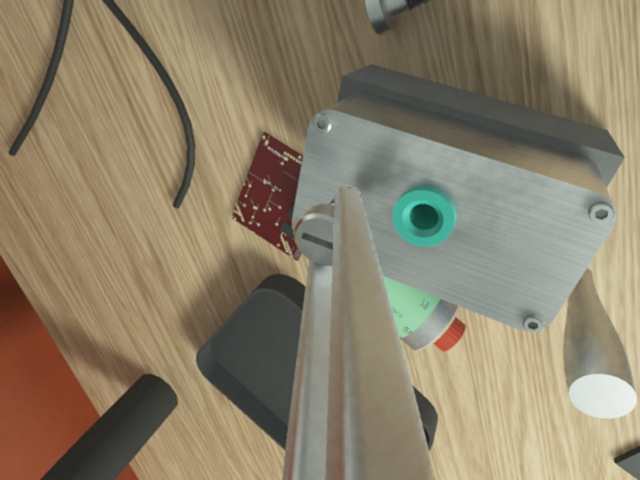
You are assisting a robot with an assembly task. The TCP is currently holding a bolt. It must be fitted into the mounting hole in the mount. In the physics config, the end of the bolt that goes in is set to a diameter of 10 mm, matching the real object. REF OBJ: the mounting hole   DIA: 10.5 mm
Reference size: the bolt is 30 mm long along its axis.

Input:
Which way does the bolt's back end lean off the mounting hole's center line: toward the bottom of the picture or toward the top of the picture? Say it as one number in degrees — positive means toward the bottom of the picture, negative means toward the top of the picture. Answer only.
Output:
+5

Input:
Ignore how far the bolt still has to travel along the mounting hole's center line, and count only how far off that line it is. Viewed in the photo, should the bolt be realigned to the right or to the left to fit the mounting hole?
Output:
Right

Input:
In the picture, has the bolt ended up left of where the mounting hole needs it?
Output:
Yes

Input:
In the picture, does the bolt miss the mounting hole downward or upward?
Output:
It misses upward in the picture.

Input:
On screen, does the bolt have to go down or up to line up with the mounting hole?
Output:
Down

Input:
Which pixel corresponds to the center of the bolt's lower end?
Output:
(350, 198)

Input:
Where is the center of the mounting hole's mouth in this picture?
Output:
(422, 219)

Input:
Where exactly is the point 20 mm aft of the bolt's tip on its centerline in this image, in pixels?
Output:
(332, 225)

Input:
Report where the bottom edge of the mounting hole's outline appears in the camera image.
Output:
(421, 232)

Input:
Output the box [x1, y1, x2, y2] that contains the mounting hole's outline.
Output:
[408, 205, 437, 232]

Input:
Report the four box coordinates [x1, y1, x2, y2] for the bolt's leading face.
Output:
[337, 185, 363, 209]

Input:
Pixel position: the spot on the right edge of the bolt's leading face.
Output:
(363, 199)

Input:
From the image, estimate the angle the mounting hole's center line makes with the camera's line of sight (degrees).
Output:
26°

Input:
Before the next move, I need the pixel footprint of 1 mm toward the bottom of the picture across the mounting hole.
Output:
2.6

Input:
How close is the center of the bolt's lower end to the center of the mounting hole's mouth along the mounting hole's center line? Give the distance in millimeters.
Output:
4.8 mm

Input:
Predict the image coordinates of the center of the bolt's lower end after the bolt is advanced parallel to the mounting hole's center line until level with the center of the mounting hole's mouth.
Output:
(354, 193)

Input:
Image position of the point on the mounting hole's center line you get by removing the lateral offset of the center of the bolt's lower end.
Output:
(419, 224)

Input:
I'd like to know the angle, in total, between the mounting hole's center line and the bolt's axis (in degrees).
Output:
5°
